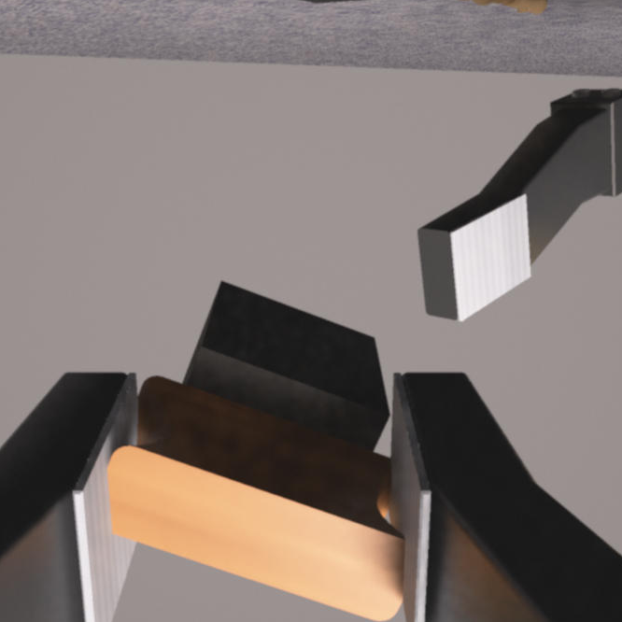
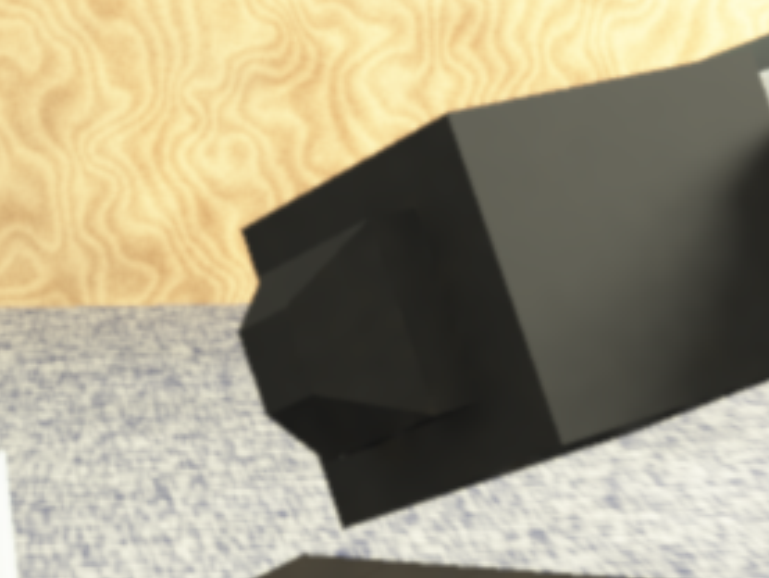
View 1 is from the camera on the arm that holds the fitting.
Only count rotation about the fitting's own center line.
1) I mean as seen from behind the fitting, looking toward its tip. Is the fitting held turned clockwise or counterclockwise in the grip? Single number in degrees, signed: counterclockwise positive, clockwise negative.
-22

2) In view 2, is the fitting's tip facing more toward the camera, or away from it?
Toward

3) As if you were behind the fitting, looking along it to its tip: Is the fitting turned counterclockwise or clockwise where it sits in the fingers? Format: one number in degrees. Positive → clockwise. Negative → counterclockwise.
22
